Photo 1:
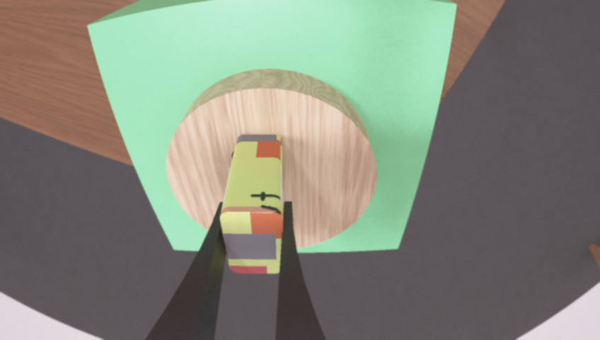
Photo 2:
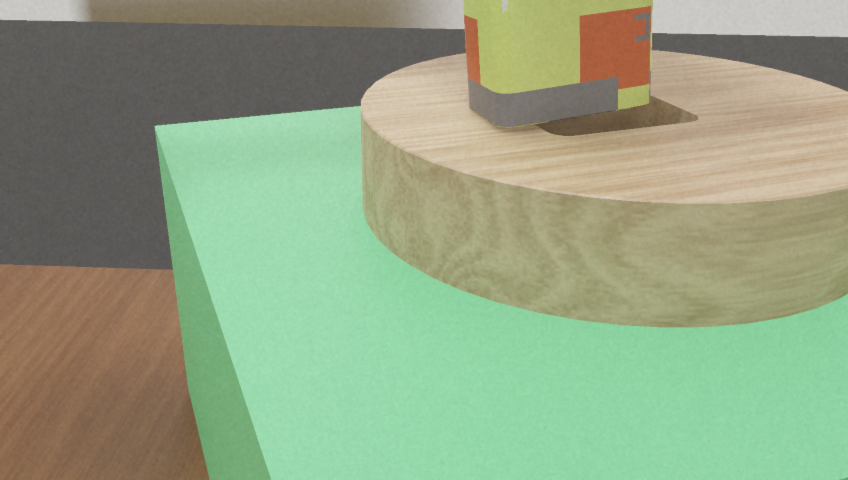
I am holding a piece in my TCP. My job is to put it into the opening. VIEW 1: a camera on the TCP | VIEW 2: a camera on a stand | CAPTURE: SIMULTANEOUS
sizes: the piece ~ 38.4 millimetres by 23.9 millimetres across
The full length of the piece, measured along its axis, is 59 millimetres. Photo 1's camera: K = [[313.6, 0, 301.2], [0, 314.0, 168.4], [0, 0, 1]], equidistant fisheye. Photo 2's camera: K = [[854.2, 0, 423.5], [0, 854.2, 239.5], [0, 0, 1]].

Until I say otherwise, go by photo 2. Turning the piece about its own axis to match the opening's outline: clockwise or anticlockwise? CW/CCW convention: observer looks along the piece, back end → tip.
anticlockwise

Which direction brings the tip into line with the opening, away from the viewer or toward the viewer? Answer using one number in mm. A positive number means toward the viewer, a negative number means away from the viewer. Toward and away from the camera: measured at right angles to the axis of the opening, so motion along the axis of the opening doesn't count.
-2.9

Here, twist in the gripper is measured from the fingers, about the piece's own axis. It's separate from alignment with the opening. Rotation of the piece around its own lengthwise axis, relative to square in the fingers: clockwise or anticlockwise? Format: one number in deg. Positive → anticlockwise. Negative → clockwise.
-4

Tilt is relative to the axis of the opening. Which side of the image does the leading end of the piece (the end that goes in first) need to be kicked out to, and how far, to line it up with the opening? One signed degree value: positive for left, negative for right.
5°

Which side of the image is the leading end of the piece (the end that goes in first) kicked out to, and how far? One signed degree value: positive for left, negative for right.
-5°

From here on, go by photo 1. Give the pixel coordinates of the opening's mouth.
(257, 176)

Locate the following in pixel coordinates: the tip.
(260, 164)

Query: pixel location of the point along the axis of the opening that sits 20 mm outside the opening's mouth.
(253, 201)

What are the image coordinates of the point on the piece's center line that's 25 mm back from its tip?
(257, 193)

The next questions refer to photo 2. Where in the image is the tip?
(558, 105)

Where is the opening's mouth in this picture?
(604, 113)

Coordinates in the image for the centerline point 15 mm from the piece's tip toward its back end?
(556, 41)

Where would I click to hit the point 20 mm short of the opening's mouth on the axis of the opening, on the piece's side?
(613, 28)

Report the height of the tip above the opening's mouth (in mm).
2.1

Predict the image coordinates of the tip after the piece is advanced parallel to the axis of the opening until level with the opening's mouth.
(557, 113)

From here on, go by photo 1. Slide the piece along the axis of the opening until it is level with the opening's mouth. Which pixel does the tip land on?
(260, 162)

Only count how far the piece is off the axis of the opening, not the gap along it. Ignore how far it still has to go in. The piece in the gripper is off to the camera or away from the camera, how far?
To the camera, 11.3 mm.
